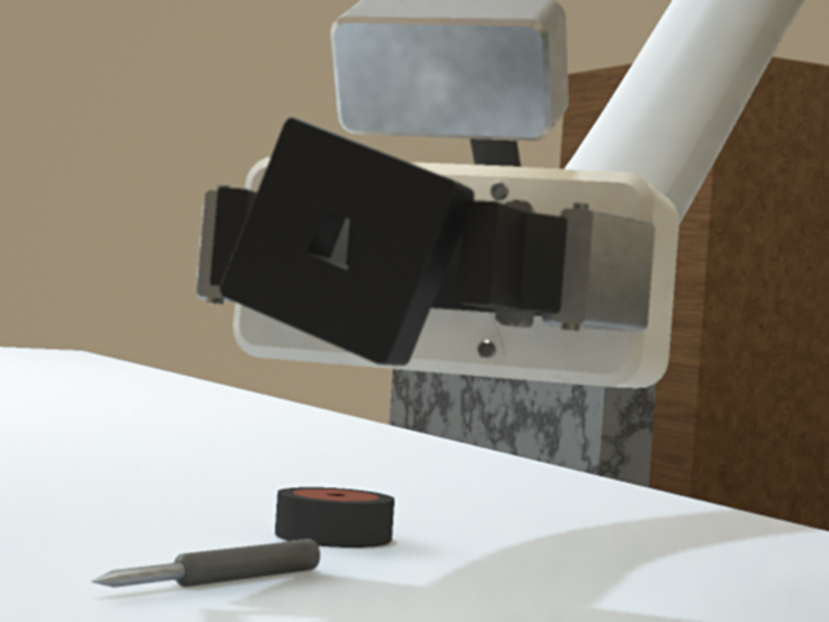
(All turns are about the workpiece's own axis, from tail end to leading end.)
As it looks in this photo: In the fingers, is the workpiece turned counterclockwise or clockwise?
Clockwise

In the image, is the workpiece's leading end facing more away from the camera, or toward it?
Toward

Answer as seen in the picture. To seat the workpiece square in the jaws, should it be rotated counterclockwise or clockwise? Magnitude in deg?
Counterclockwise, 17.9°

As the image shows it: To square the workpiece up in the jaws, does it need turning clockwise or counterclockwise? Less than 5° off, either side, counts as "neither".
Counterclockwise
